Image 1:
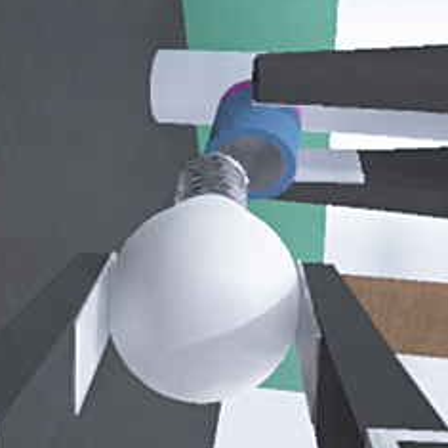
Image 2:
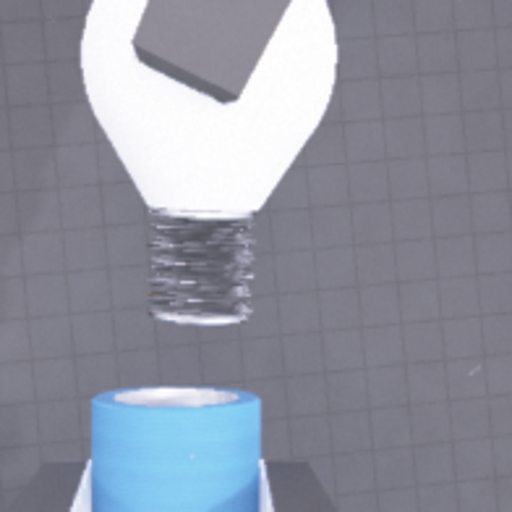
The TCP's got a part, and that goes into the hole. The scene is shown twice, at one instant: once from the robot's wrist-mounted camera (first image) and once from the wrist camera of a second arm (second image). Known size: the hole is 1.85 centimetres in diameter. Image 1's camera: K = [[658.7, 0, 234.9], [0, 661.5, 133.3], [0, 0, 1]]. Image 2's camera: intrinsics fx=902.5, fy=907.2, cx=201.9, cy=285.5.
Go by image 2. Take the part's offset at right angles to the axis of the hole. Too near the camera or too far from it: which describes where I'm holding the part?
Too far from it.
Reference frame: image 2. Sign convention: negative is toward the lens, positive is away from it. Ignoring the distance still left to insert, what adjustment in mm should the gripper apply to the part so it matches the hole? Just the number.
-7.8
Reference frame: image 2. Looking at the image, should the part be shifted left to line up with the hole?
Yes
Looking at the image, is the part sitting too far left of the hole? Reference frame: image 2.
No
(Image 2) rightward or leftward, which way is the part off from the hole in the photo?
rightward
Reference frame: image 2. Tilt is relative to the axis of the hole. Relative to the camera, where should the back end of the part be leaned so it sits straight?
Away from the camera
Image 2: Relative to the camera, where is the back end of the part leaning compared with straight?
Toward the camera
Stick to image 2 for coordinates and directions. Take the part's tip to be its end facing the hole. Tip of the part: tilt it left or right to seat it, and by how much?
Right by 2°
